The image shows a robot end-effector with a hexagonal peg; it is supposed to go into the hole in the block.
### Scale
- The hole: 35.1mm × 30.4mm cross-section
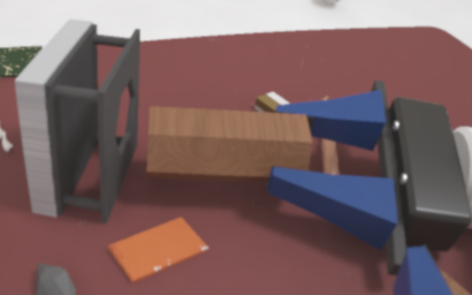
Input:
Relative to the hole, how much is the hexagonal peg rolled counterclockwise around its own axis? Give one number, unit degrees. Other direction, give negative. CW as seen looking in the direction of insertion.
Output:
11.9

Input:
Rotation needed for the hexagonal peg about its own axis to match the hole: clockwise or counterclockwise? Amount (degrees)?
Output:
Clockwise, 11.9°

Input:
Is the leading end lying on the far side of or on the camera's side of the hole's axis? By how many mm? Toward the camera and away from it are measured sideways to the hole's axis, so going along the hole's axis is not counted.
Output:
Hard to tell from this view: probably between 1.0 mm to the camera's side and 11.0 mm to the far side. I'd look again from closer, or from another side.

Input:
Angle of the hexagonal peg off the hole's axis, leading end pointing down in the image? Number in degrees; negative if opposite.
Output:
5.8

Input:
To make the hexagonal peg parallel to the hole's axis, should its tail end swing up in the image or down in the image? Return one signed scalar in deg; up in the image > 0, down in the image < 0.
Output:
-5.8

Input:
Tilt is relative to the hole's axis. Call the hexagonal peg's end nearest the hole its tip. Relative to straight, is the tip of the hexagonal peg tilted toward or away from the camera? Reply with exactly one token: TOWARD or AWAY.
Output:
TOWARD

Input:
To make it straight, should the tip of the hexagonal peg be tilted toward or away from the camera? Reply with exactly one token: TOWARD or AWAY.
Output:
AWAY

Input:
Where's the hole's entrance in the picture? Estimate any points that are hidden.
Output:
(126, 116)

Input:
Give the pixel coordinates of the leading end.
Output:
(148, 142)

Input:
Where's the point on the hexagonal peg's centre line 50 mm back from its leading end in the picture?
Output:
(253, 147)

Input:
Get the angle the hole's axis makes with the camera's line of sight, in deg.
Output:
78.4°

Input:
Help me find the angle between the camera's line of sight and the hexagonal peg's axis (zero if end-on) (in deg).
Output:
89.7°

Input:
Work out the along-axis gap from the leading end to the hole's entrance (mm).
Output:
11.6 mm

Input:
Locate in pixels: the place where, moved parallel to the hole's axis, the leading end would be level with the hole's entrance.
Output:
(124, 138)

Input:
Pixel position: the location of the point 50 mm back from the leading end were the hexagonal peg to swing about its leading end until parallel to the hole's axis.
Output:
(254, 158)

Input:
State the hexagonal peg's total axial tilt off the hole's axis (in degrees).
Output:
10.3°
